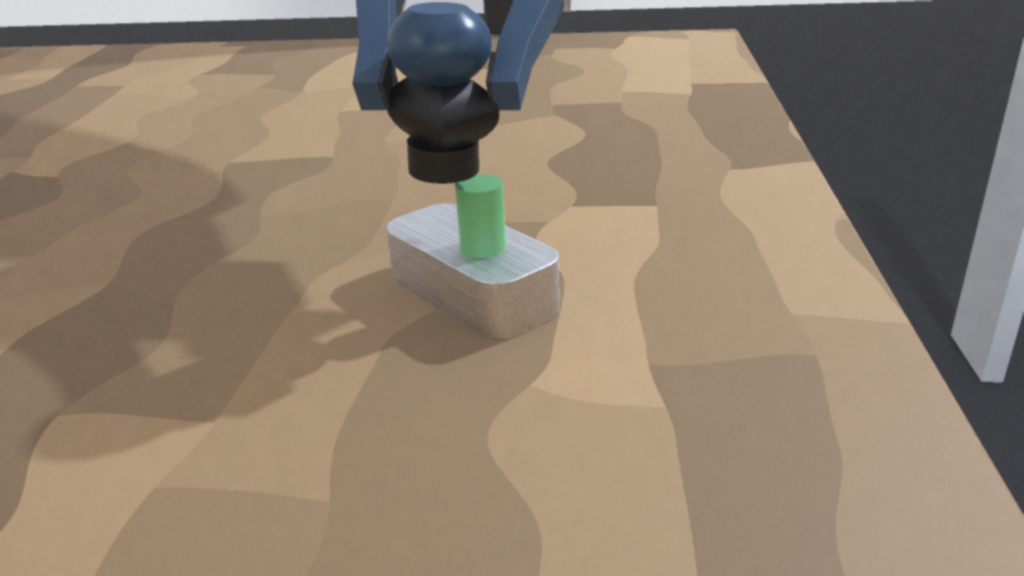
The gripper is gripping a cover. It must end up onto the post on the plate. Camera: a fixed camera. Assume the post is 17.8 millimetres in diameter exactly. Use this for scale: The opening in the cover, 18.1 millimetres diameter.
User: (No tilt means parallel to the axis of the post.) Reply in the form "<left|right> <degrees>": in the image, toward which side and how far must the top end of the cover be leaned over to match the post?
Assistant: left 3
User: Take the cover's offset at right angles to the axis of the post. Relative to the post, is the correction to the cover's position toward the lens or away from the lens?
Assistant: Away from the lens
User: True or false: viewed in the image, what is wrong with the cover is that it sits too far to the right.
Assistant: False
